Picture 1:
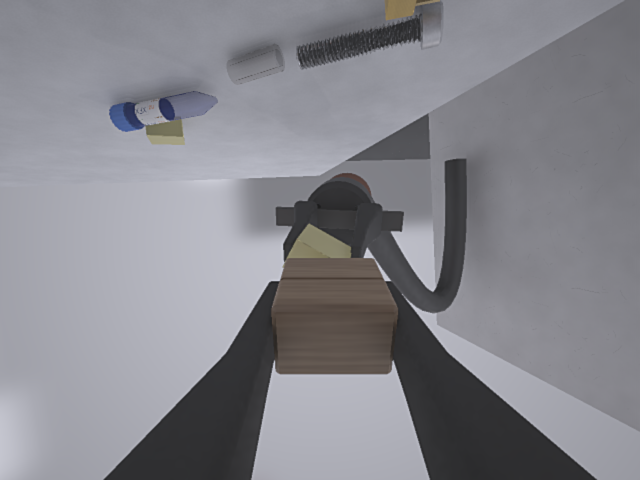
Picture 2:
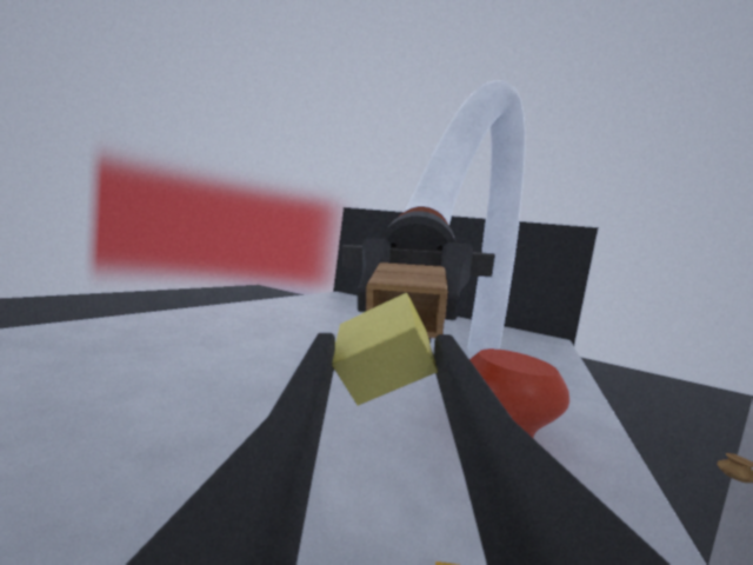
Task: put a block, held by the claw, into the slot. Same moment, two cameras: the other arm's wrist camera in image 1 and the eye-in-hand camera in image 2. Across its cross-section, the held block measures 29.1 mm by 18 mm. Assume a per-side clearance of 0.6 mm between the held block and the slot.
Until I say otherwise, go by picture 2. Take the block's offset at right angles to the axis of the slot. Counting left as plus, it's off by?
7.4 mm

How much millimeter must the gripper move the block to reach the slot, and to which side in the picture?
7.4 mm to the right

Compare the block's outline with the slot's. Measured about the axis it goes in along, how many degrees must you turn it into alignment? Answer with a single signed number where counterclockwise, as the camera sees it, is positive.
-28 degrees

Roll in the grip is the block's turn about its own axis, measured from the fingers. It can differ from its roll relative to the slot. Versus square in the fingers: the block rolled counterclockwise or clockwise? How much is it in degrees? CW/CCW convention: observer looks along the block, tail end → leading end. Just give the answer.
counterclockwise, 28 degrees

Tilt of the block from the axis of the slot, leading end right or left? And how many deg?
left, 9 degrees

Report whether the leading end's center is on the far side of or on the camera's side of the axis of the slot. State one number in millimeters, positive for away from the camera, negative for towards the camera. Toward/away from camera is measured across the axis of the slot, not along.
-1.1
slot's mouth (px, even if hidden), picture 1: (330, 285)
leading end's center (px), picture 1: (314, 267)
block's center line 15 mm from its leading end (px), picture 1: (319, 256)
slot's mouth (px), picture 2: (405, 311)
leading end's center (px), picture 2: (383, 326)
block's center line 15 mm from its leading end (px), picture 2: (383, 346)
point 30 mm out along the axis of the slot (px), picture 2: (398, 343)
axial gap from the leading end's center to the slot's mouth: 22.9 mm
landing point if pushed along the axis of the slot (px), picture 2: (390, 304)
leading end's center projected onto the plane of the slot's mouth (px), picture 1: (313, 290)
